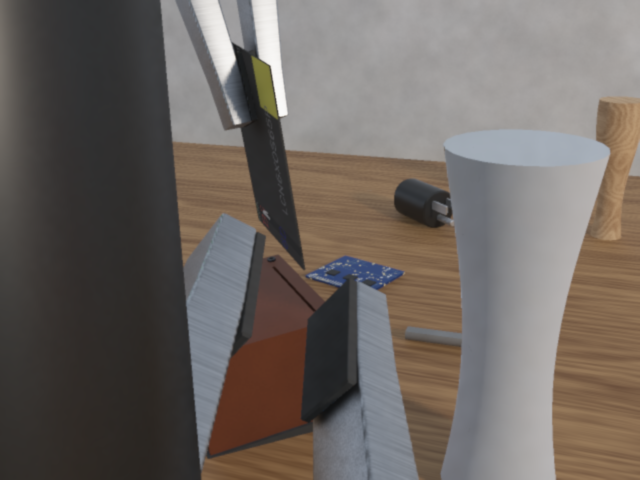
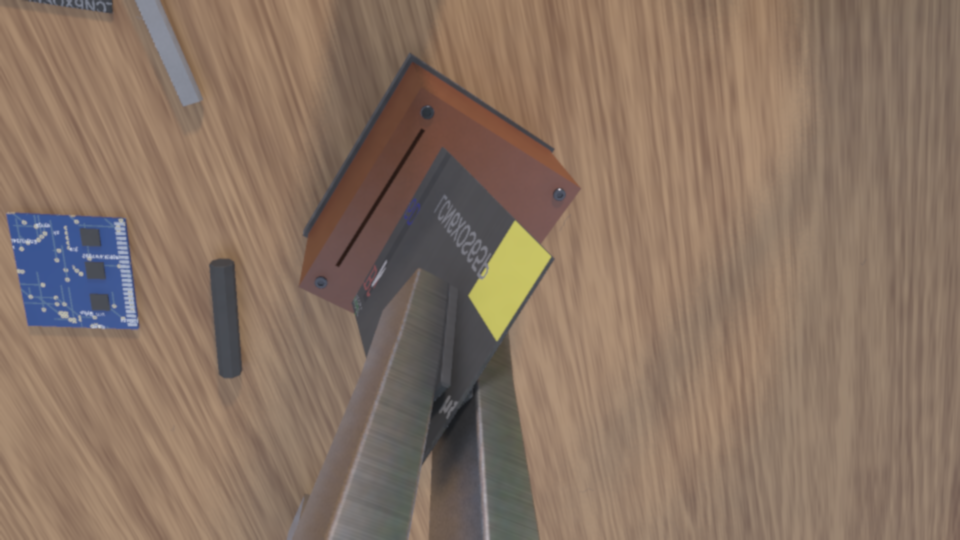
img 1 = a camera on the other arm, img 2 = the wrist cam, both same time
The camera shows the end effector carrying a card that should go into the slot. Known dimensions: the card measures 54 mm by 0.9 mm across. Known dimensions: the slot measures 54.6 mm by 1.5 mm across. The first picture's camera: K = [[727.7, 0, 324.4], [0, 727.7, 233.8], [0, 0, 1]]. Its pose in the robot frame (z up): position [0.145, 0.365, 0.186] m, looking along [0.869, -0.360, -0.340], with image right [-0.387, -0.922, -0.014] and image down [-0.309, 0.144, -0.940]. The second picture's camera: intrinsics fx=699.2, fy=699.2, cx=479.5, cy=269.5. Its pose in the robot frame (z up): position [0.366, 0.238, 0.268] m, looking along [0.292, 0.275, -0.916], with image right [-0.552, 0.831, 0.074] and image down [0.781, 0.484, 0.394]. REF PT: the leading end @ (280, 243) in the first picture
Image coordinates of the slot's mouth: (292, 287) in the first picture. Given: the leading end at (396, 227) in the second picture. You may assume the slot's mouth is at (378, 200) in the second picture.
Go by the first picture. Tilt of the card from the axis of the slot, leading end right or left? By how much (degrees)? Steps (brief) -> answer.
Leading end at (280, 243)
50 mm back along its center line: (261, 137)
If it were straight, that would be at (266, 132)
The difference has a component of 5.8 px left
At about 2.45 px/mm, that's 5.8 / 2.45 = 2.4 mm
Its tail end leans asin(2.4 / 50) = 3° that way, so its leading end points right
Final answer: right, 3 deg
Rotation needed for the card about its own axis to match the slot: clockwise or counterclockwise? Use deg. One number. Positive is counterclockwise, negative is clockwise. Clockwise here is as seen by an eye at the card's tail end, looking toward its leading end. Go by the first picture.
-1
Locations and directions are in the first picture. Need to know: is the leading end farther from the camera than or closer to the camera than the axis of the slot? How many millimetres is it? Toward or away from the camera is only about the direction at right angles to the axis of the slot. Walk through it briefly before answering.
The first picture: leading end at (280, 243), slot at (292, 287)
The second picture: leading end at (396, 227), slot at (378, 200)
Let g be the gap along the axis, d the offset away from the first picture's camera, and s the offset to the right in the first picture
s ≈ -2.9 mm
In the first picture it looks 19.9 mm out along the axis: 0.9 g + 0.43 d = 19.9
In the second picture it looks 4.9 mm across the axis (right is positive): -0.77 d - 0.64 s = 4.9
Solving: g = 24.0 mm, d = -4.0 mm
Final answer: closer, 4.0 mm
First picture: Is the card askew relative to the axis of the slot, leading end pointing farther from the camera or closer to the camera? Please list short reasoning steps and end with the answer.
Leading end at (280, 243)
50 mm back along its center line: (261, 137)
If it were straight, that would be at (266, 132)
The difference has a component of 3.7 px closer to the camera
At about 0.58 px/mm, that's 3.7 / 0.58 = 6.4 mm
Its tail end leans asin(6.4 / 50) = 7° that way, so its leading end points farther from the camera
Final answer: farther
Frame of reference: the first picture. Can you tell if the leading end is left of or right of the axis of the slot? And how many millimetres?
left, 2.9 mm
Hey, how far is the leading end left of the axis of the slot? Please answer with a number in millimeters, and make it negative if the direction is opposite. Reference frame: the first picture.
+2.9
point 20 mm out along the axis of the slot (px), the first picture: (287, 247)
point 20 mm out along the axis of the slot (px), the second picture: (379, 223)
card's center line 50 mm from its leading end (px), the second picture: (433, 298)
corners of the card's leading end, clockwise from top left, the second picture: (439, 150), (442, 152), (356, 299), (353, 298)
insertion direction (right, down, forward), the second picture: [-0.15, -0.43, 0.89]
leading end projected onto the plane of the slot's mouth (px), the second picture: (393, 199)
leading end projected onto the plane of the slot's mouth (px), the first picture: (286, 291)
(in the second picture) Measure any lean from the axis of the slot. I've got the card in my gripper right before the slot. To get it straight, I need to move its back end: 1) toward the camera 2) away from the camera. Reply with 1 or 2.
2
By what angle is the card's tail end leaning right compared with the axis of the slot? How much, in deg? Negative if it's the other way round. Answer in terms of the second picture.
+8
